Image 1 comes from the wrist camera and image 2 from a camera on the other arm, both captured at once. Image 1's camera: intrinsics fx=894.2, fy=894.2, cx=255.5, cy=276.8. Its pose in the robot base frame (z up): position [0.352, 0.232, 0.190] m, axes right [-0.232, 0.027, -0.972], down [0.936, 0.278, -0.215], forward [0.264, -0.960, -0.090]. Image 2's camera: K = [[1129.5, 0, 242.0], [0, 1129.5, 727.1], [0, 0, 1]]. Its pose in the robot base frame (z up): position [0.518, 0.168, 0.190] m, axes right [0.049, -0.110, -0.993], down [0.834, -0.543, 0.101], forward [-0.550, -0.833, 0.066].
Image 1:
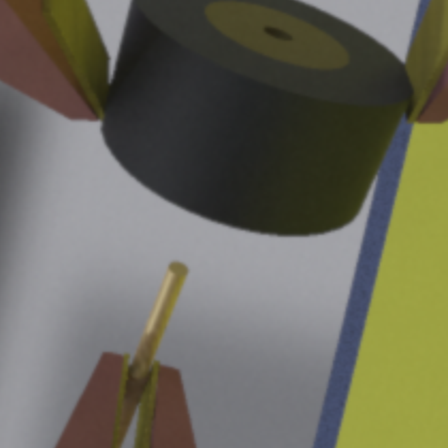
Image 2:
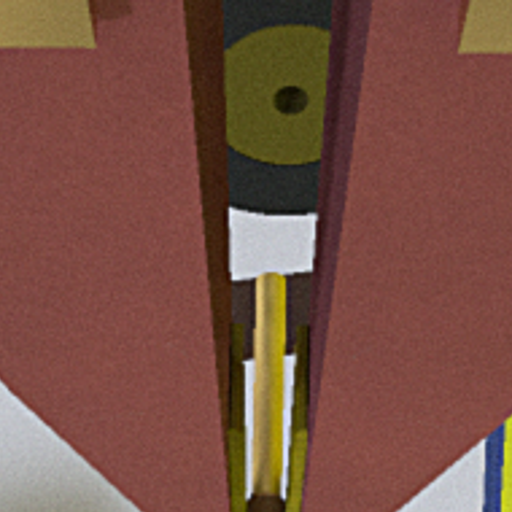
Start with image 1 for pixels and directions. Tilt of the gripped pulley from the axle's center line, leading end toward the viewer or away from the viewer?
Toward
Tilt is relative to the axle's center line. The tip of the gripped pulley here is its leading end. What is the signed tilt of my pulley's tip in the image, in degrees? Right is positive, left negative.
2°
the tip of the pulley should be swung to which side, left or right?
left
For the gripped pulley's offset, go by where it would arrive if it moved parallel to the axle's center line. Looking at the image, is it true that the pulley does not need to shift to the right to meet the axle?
Yes
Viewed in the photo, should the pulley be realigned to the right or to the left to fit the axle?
Left
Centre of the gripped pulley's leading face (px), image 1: (233, 161)
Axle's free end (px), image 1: (178, 268)
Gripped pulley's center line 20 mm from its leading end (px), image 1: (274, 44)
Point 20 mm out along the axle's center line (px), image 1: (213, 180)
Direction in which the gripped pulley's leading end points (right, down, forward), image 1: [-0.31, 0.79, 0.52]
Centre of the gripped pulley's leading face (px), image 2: (290, 100)
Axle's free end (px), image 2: (271, 280)
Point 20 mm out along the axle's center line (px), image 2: (274, 133)
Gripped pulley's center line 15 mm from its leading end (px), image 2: (290, 7)
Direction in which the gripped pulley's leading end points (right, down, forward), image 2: [-0.01, 0.96, -0.28]
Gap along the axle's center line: 24.6 mm
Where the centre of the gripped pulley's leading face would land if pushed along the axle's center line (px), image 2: (287, 280)
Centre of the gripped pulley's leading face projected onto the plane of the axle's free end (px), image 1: (189, 271)
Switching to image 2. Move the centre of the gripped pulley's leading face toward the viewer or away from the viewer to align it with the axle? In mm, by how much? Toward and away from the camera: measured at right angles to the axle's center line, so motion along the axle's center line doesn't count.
Away, 0.1 mm
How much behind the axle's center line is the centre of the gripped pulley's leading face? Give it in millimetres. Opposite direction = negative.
-0.1
